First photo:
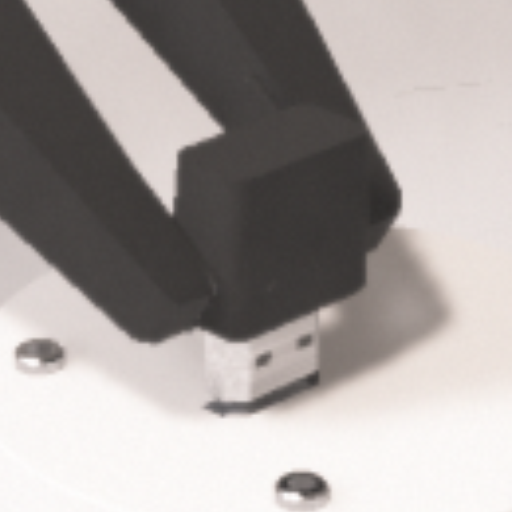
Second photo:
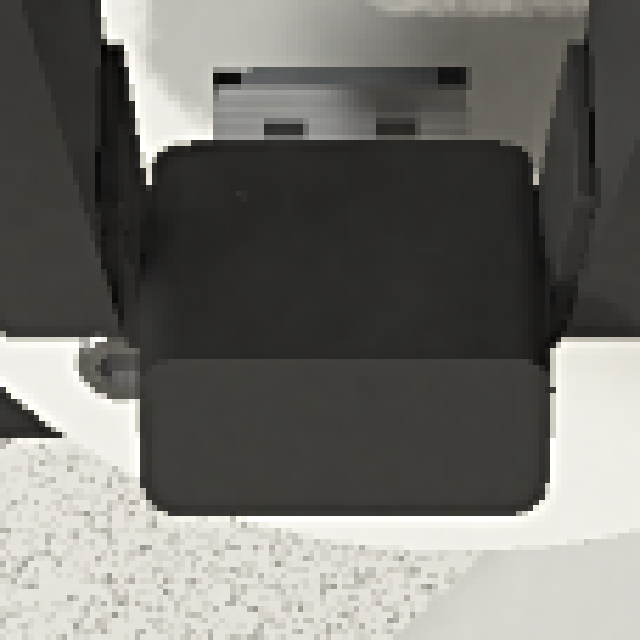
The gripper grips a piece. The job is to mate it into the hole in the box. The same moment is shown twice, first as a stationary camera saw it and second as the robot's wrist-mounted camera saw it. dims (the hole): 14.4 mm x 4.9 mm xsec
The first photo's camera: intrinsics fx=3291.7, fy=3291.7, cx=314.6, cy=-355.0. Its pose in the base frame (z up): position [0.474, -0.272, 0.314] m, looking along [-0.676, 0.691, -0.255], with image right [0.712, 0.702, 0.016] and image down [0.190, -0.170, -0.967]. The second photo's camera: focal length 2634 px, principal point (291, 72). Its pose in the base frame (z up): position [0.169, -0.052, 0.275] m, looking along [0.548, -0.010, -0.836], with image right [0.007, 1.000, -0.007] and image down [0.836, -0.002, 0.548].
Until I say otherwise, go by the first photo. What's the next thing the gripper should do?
It's lined up and straight, so slide it straight in.
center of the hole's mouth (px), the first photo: (267, 391)
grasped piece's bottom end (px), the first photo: (267, 380)
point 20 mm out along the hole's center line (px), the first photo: (270, 215)
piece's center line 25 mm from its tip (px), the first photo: (273, 159)
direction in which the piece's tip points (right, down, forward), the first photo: [-0.02, 0.96, 0.26]
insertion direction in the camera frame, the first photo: [-0.02, 0.97, 0.25]
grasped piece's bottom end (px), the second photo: (340, 118)
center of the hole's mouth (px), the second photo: (340, 104)
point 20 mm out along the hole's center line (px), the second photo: (343, 325)
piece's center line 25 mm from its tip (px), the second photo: (344, 412)
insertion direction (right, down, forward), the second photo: [0.01, -0.55, 0.84]
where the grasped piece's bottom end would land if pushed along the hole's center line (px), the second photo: (340, 105)
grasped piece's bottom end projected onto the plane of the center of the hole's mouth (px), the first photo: (267, 391)

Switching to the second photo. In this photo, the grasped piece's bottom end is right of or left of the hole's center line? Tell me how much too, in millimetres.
0 mm
